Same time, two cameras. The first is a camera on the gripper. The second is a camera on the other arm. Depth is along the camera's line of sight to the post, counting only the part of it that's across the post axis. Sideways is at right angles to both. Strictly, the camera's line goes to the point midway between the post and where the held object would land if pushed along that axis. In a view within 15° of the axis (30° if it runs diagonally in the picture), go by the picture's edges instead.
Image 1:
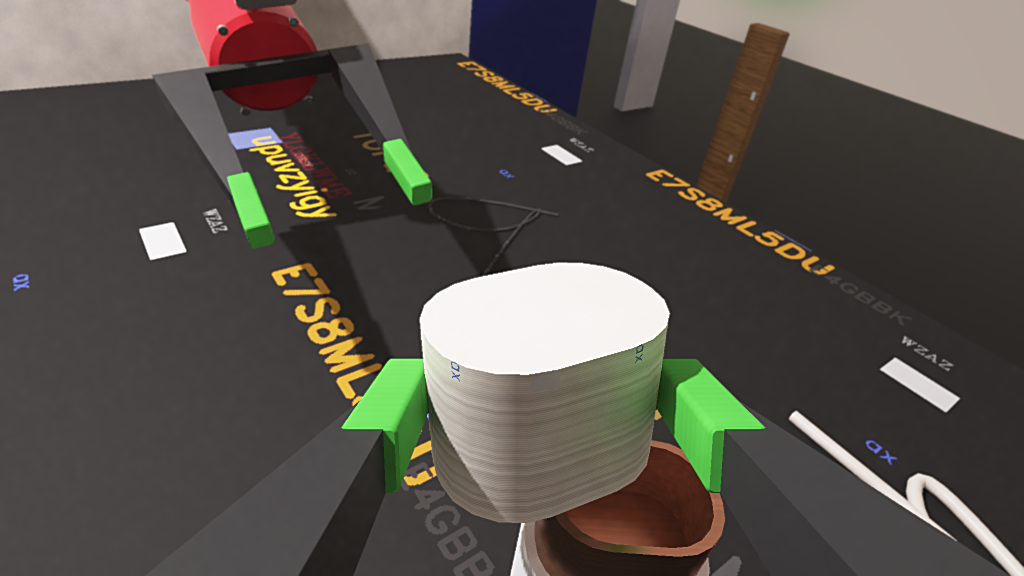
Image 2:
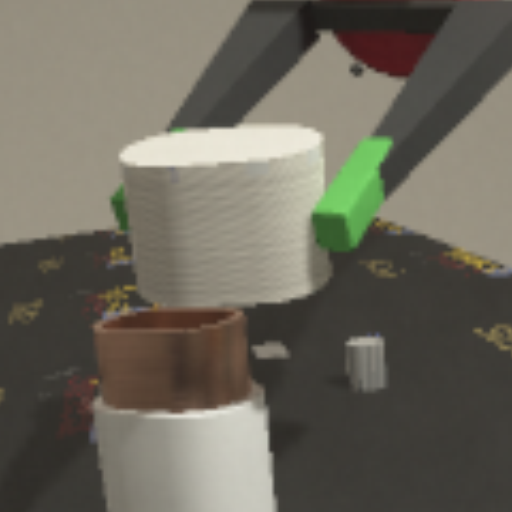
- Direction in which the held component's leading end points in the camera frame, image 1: [0.00, 0.89, 0.45]

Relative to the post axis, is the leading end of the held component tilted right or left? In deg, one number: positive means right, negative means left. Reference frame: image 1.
9.3

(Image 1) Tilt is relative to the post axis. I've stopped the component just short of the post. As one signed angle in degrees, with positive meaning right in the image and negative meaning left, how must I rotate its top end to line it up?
9.3°
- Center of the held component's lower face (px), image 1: x=541, y=444

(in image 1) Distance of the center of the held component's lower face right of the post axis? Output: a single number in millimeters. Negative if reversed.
-23

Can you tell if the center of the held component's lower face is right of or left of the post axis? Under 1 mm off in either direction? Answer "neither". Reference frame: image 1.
Left
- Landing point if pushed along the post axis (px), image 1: x=535, y=475

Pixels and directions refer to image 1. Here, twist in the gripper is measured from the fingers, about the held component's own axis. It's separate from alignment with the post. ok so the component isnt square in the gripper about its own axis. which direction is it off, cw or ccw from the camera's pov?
ccw

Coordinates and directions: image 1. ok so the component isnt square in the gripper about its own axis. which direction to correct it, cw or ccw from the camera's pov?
cw
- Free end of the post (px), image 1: x=634, y=491

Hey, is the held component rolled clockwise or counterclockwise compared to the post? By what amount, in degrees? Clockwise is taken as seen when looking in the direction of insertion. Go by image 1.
Counterclockwise, 25.1 degrees

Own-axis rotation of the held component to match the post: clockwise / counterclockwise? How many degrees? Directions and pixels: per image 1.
Clockwise, 25.1 degrees

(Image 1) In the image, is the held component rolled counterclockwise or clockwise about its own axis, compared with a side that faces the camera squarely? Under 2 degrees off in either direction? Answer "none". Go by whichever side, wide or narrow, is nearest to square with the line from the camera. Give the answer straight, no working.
Counterclockwise
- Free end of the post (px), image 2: x=167, y=319
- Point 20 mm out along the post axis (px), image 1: x=656, y=436

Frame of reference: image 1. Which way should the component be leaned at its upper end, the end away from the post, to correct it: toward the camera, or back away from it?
Toward the camera
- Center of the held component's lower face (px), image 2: x=233, y=278
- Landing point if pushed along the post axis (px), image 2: x=238, y=322
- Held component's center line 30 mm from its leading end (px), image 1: x=545, y=330
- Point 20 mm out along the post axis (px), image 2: x=158, y=245

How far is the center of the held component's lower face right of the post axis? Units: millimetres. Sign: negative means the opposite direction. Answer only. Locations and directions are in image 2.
18

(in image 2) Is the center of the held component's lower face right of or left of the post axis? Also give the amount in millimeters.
Right, 18 mm

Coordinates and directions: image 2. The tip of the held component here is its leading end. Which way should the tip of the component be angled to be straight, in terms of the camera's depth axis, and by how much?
Toward the camera, 11.7°

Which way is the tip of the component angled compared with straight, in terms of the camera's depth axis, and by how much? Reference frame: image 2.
Away from the camera, 11.7°
